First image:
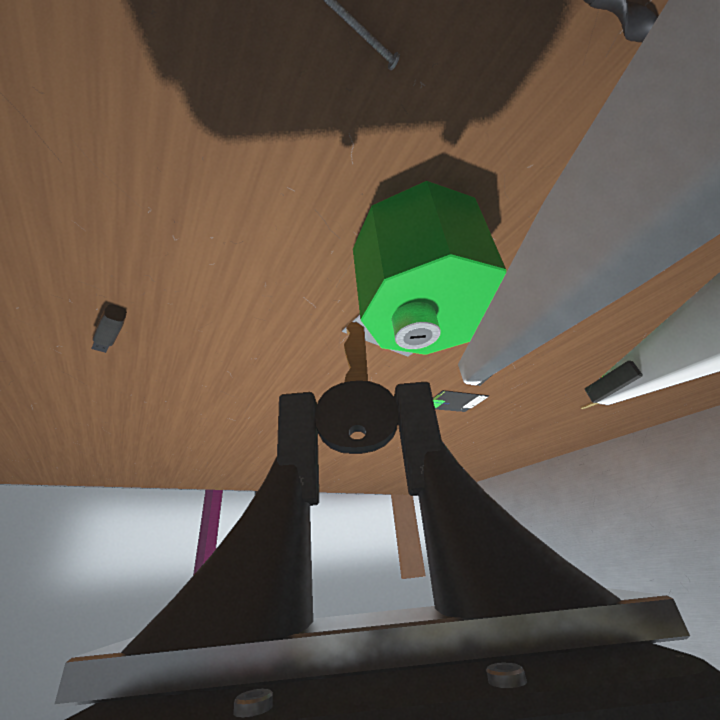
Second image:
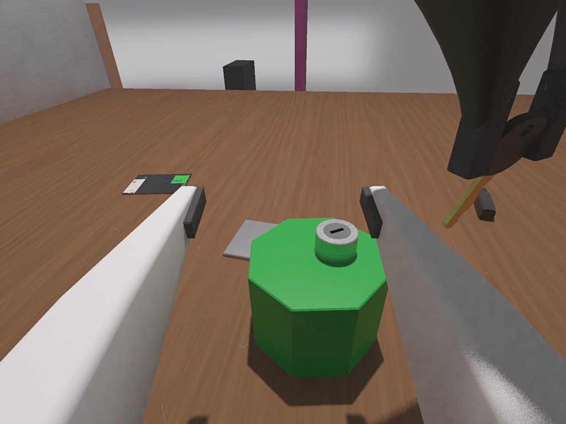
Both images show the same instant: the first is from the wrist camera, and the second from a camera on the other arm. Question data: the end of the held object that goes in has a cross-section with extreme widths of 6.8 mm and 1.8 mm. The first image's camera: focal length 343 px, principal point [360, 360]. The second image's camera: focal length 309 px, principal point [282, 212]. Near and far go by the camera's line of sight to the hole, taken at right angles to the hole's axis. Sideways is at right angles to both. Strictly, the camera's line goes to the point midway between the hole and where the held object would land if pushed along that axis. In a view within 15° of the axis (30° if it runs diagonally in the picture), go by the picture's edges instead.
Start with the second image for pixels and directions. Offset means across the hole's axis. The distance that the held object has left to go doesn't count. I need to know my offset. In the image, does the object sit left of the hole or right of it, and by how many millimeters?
Right of it, 42.7 mm
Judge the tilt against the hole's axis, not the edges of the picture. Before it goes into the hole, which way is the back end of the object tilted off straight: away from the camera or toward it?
The back end is tilted 9° toward the camera.
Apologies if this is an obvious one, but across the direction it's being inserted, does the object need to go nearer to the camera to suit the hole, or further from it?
further
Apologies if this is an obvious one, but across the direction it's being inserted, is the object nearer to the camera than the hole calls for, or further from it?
nearer
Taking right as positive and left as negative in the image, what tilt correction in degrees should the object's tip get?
12°
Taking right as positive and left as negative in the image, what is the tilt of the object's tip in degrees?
-12°
